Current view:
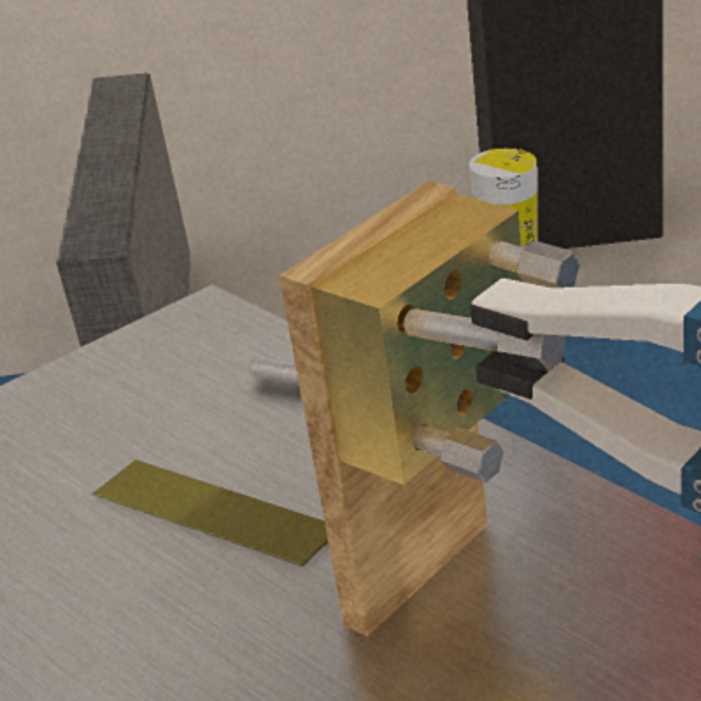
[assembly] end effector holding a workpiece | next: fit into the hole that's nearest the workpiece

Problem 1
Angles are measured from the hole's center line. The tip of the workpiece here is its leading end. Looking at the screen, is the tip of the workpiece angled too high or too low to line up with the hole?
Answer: Too low
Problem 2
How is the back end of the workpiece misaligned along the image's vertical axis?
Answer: Tilted up
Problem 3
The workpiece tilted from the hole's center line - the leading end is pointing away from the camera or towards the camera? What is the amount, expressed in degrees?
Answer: Away, 5°
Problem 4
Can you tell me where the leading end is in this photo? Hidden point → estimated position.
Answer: (410, 322)
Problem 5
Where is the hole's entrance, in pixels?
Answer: (406, 318)
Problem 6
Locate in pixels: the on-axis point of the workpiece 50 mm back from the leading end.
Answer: (517, 340)
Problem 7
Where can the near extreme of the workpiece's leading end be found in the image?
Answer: (404, 320)
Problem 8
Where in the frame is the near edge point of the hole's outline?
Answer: (398, 316)
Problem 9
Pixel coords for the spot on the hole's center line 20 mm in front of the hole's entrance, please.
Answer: (449, 332)
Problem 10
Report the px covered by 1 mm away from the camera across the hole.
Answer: 1.5
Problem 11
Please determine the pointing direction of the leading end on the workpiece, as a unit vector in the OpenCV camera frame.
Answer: [-0.84, -0.21, 0.50]
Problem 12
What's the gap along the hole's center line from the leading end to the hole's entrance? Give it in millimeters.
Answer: 0.7 mm
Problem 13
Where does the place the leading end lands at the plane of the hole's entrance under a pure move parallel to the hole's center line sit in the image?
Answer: (409, 321)
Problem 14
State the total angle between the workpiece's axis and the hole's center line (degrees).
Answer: 8°
